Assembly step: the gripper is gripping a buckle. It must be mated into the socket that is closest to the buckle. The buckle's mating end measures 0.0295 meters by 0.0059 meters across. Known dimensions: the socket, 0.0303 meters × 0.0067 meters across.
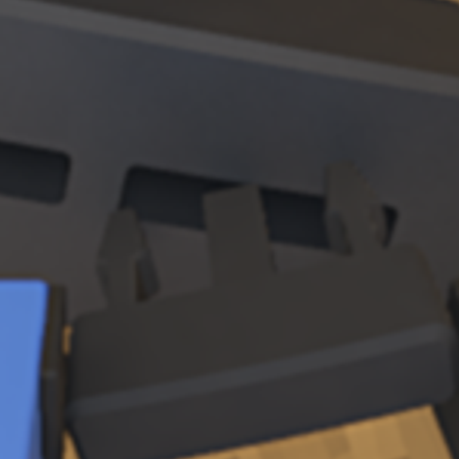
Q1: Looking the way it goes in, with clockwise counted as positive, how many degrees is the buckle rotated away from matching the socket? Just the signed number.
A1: -25
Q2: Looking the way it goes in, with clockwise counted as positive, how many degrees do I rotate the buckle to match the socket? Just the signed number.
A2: +25
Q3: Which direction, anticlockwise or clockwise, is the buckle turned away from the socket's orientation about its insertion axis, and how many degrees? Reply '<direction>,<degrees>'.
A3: anticlockwise,25
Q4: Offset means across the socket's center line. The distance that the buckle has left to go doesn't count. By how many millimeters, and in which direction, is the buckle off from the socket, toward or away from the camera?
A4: 1.1 mm toward the camera
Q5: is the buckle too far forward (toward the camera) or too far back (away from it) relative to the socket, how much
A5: too far forward, 1.1 mm
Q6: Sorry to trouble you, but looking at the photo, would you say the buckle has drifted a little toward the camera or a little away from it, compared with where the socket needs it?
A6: toward
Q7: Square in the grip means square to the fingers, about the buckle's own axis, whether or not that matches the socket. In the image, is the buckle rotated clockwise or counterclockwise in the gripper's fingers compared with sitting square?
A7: counterclockwise
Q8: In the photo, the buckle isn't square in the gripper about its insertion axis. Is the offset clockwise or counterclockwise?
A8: Counterclockwise
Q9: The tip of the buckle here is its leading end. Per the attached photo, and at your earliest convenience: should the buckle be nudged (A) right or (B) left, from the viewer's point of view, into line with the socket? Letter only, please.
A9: A
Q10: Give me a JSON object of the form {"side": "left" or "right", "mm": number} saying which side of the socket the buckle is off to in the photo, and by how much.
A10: {"side": "left", "mm": 2.6}
